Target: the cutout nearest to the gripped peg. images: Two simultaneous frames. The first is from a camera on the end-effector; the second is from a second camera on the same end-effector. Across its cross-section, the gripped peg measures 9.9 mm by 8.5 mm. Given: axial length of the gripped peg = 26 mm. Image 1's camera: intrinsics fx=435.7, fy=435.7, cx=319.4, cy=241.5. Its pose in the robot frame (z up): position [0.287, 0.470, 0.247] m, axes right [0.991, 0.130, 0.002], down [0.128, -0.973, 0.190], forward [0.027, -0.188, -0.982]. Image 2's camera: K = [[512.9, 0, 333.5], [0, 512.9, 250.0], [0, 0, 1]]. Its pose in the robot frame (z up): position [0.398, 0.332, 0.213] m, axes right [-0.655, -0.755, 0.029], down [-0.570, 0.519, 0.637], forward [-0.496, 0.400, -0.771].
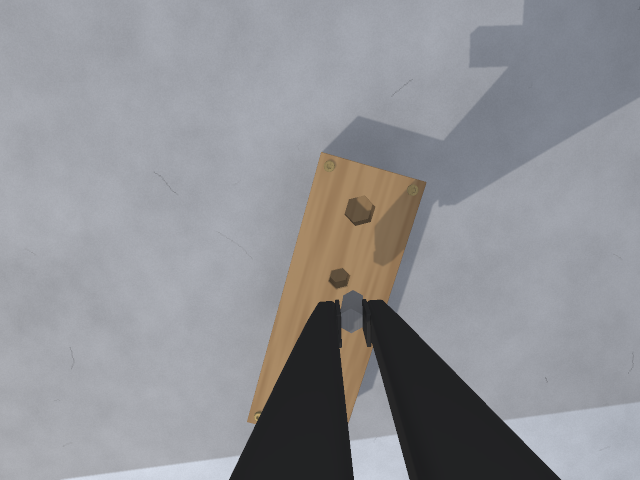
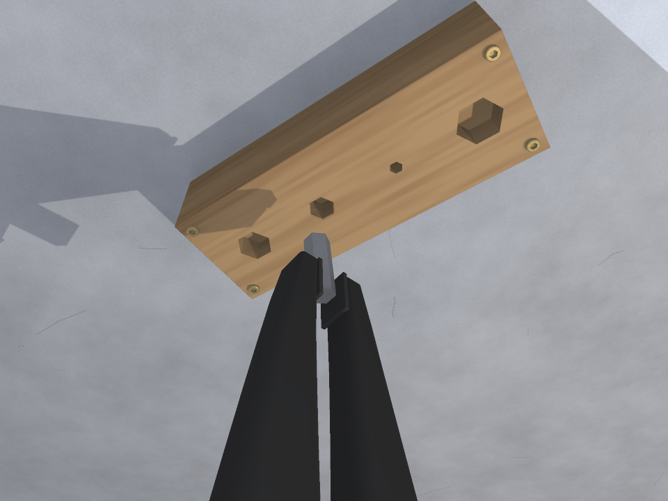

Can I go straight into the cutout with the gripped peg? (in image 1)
Not yet. Swing the gripped peg's tail end 6° to the right and 3° further from the camera, pivoting on its leading end. Turn it 17° clockwise, as seen from its tail end. Shift the gripped peg 0.4 cm to the left and 0.3 cm nearer to the camera. Then slide it straight in.

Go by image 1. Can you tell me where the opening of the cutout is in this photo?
x=339, y=278

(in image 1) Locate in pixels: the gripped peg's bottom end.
x=353, y=300

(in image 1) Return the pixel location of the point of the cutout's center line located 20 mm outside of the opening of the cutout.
x=341, y=290

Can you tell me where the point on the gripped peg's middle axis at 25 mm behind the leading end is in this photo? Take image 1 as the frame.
x=351, y=320

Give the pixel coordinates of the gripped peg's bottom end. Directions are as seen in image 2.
x=316, y=241

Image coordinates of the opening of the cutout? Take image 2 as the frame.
x=321, y=208

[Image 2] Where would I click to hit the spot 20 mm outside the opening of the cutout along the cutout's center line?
x=322, y=238

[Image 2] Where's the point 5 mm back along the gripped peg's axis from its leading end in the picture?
x=317, y=250

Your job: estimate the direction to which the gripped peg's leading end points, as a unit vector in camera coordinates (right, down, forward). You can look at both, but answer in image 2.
[-0.09, -0.70, 0.71]

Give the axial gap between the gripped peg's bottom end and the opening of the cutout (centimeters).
2.8 cm

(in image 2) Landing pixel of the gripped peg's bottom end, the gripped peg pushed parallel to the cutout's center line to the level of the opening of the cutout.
x=316, y=199

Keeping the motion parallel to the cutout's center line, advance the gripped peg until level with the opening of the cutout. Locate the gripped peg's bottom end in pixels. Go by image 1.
x=348, y=282
